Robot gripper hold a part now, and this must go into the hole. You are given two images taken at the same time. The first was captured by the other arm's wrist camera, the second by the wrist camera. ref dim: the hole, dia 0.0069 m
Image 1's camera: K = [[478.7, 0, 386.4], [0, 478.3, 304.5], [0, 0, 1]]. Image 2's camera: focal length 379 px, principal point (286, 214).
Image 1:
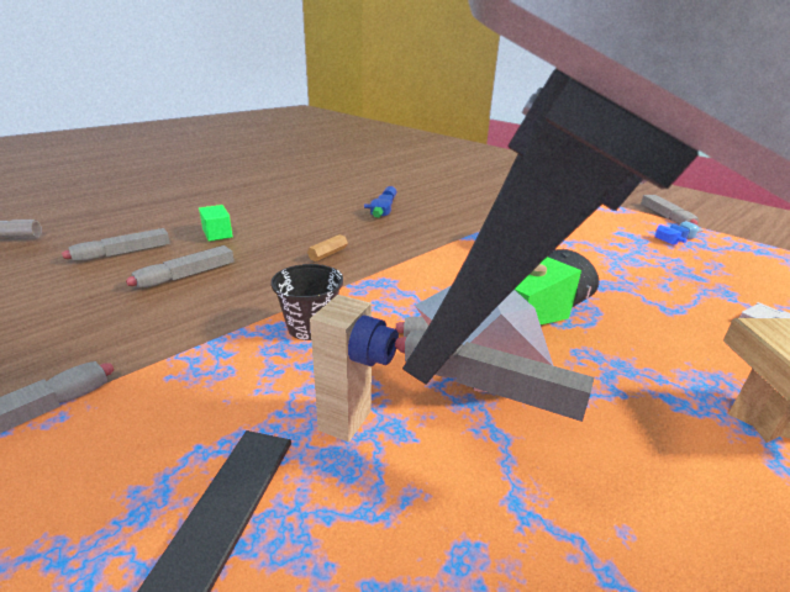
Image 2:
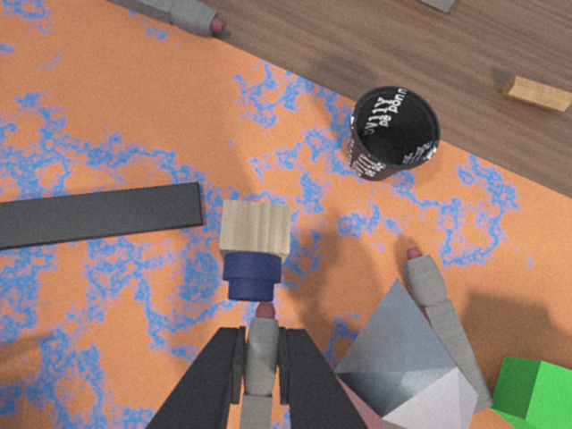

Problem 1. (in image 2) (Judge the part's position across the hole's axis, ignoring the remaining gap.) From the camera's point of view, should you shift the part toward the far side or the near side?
The near side
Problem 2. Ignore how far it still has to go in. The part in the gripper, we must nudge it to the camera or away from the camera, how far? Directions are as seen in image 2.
To the camera, 1 mm.
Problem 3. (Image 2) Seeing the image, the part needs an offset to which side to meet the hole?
The left
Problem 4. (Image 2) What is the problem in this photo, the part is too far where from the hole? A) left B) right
B
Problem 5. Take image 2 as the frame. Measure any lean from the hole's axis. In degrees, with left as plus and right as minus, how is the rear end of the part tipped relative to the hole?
+2°
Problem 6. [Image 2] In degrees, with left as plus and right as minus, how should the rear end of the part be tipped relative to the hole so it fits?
-2°
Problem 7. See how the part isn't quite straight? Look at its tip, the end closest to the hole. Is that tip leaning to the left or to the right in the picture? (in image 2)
Right
